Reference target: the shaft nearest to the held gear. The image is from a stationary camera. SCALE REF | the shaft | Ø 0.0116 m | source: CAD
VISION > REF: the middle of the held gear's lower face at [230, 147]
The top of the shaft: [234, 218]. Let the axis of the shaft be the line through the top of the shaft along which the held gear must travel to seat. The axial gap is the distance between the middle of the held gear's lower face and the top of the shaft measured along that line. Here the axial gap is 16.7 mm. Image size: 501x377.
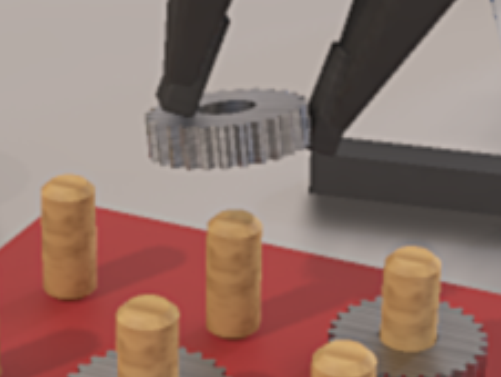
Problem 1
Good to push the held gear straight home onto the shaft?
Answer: Not yet. Tilt the held gear's tail end 6° right and 10° towards the camera, pivoting on its lower end. Move the held gear 1.2 mm right and 1.1 mm away from the camera. Then guide it straight on.
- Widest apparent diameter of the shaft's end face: 39 px
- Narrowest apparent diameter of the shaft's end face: 18 px
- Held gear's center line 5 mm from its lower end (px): [227, 123]
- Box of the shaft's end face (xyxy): [215, 209, 254, 227]
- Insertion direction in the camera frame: [-0.05, 0.93, 0.37]
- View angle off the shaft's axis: 63°
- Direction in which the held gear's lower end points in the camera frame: [0.07, 0.97, 0.21]
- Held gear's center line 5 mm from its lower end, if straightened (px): [230, 125]
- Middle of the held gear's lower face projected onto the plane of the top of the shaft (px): [228, 220]
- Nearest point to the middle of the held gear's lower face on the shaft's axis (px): [236, 145]
